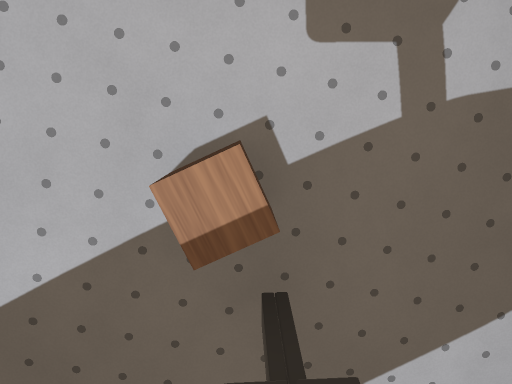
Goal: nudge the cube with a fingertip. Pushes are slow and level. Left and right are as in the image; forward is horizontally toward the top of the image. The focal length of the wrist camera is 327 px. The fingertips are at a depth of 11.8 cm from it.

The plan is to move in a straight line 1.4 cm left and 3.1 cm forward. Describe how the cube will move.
It slides along with almost no turn.
